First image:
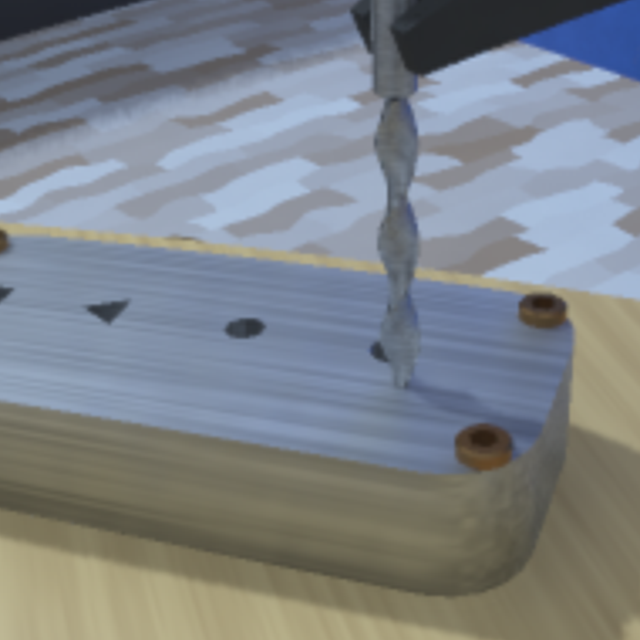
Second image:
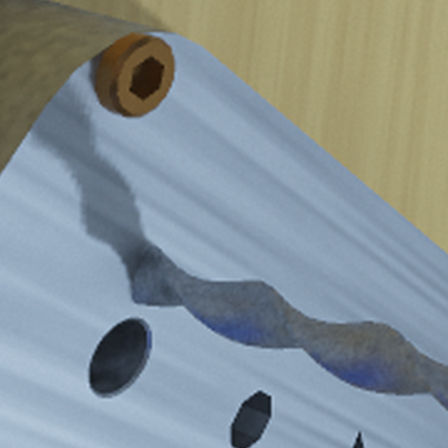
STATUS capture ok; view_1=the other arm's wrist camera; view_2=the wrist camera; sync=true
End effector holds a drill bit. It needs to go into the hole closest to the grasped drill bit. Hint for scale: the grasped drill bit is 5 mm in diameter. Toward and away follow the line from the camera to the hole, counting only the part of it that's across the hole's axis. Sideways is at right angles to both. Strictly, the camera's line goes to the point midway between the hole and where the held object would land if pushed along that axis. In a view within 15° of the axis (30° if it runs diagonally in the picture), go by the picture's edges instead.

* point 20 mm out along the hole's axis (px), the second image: (306, 431)
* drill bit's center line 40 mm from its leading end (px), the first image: (395, 68)
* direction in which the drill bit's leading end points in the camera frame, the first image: [0.01, 0.78, 0.63]
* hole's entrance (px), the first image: (395, 349)
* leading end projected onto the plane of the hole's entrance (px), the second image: (143, 273)
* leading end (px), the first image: (400, 377)
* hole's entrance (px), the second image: (121, 357)
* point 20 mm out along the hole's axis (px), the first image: (392, 208)
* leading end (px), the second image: (145, 274)
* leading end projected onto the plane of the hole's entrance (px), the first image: (400, 378)
